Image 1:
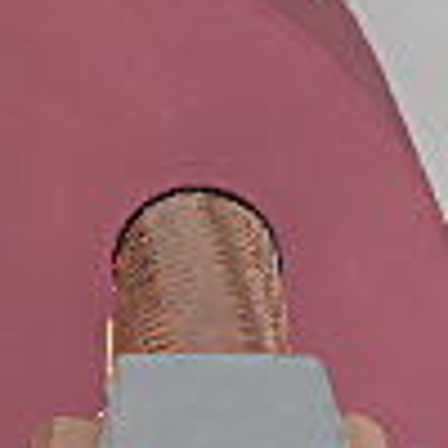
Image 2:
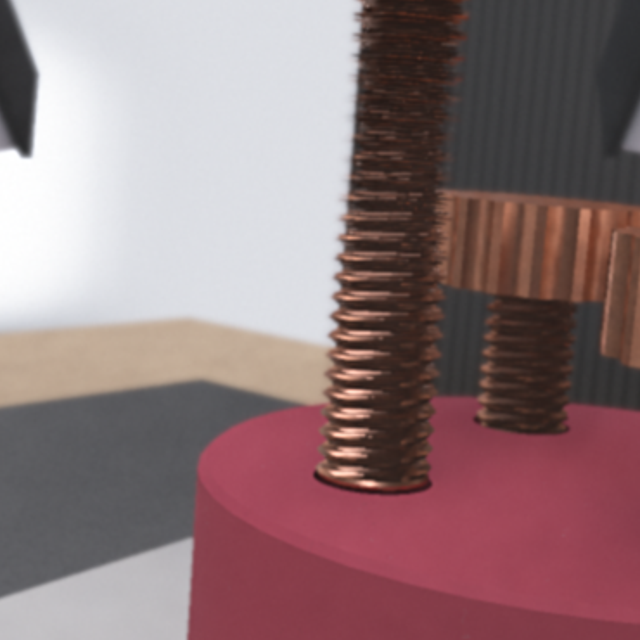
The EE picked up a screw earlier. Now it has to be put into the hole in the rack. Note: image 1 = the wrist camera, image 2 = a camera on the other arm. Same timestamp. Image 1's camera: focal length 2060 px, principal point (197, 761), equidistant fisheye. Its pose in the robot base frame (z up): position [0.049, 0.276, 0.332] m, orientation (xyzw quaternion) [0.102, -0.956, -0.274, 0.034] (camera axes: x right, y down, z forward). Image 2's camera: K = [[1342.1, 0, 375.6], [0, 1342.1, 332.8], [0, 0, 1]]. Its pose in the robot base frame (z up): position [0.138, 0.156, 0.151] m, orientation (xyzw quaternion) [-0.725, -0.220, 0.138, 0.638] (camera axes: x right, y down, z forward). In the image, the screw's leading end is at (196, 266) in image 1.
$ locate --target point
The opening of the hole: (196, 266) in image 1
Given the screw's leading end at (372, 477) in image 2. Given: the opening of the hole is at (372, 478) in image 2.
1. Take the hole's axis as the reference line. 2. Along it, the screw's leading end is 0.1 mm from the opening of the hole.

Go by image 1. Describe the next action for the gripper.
It's lined up and straight, so guide it straight in.
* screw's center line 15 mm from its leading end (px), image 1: (197, 307)
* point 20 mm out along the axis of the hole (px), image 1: (198, 321)
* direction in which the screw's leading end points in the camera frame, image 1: [-0.01, -0.53, 0.85]
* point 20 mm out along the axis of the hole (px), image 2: (382, 364)
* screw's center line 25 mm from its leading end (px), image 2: (384, 334)
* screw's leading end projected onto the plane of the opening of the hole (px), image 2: (372, 478)
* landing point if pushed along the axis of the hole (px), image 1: (196, 266)
